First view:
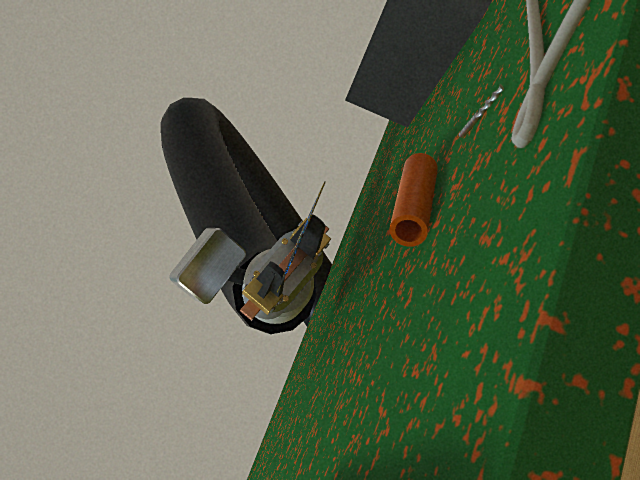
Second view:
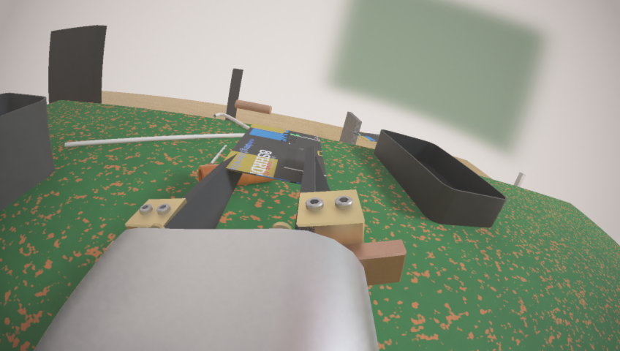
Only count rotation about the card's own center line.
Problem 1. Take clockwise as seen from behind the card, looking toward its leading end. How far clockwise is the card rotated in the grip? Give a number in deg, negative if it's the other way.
17
